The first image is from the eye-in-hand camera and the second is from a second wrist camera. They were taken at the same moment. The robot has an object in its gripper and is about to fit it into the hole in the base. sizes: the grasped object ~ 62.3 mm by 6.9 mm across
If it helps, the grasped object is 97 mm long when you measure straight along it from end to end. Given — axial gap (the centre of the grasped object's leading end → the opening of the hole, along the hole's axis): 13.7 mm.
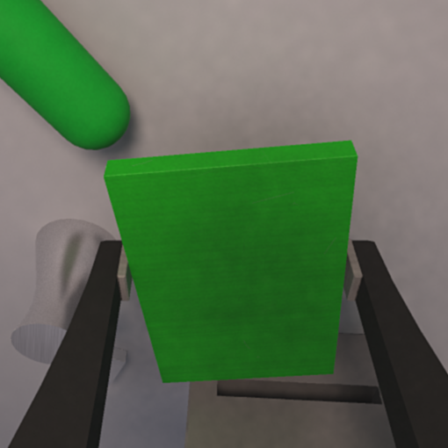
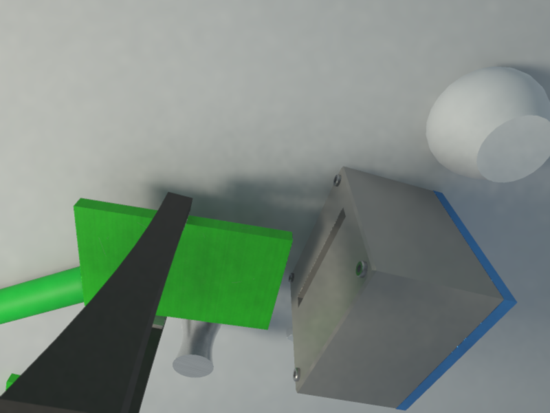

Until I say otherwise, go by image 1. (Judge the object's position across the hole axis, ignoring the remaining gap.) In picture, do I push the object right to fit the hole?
Yes
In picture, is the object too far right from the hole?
No
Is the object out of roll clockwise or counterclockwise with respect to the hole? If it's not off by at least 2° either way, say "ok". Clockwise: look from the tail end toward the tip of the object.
Counterclockwise
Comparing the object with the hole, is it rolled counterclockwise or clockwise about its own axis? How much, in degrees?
Counterclockwise, 3.2°
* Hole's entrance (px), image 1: [297, 390]
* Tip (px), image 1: [246, 370]
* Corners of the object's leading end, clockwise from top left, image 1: [164, 366], [329, 357], [333, 374], [162, 383]
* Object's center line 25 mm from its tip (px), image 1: [243, 330]
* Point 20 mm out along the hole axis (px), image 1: [304, 362]
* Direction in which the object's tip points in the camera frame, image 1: [0.10, 0.76, 0.64]
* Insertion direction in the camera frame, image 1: [0.00, 0.75, 0.66]
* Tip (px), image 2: [279, 284]
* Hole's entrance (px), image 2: [318, 261]
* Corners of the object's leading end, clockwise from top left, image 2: [292, 231], [292, 240], [267, 330], [268, 320]
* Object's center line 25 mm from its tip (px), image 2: [230, 277]
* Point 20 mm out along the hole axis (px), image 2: [279, 252]
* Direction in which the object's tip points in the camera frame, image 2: [0.98, 0.16, 0.10]
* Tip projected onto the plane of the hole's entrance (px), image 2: [304, 289]
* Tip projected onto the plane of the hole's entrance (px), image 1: [244, 389]
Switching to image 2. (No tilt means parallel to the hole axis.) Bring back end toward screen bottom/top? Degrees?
Toward screen top, 3.6°
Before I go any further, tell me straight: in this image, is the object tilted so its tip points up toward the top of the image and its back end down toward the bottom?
Yes
